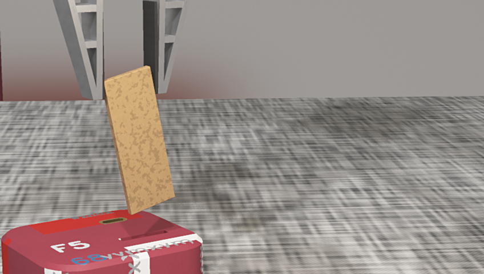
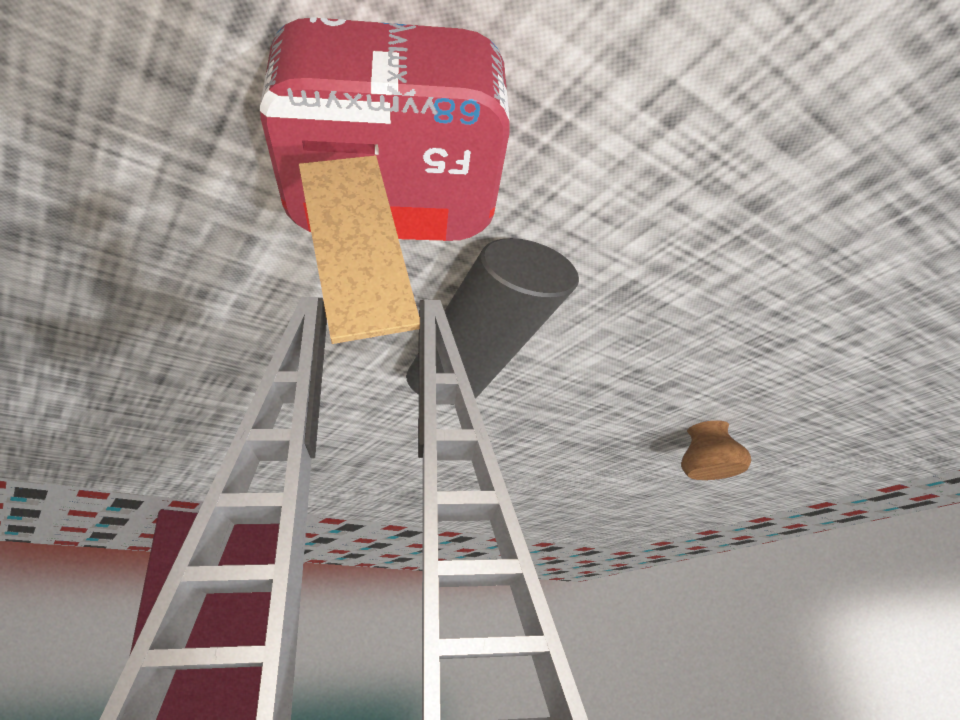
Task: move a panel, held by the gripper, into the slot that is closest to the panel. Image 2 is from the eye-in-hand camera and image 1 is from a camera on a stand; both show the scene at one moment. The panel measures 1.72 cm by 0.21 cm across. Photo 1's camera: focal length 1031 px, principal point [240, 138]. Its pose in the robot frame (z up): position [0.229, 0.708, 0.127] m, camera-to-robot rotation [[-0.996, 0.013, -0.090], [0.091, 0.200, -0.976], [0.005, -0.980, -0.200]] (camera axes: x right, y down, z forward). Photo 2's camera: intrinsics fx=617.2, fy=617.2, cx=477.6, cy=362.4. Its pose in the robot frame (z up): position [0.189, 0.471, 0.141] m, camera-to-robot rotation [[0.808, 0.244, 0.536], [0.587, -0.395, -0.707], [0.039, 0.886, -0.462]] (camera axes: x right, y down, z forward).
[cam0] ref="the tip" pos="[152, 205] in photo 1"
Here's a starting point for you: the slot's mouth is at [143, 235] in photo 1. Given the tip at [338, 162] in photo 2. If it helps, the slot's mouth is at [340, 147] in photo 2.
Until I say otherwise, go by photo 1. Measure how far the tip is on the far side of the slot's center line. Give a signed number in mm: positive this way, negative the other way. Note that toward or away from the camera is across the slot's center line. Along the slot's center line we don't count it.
-6.9
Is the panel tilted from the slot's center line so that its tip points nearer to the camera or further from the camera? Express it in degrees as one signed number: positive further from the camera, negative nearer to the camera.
8
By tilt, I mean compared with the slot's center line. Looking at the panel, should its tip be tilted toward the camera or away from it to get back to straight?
toward
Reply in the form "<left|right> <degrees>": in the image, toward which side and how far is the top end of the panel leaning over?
left 10
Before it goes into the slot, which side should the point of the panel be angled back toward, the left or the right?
It should be angled back toward the left.
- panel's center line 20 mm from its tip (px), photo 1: [141, 150]
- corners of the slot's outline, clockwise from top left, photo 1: [118, 238], [164, 230], [168, 232], [122, 241]
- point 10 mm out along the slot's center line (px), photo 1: [143, 207]
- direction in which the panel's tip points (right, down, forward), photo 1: [0.15, 0.92, 0.35]
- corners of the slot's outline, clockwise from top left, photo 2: [301, 140], [378, 144], [378, 154], [303, 150]
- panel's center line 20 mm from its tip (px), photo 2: [353, 228]
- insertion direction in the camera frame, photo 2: [-0.04, -0.89, 0.46]
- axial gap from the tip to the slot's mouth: 12.6 mm
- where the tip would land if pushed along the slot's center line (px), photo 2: [341, 123]
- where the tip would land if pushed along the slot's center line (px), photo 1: [152, 241]
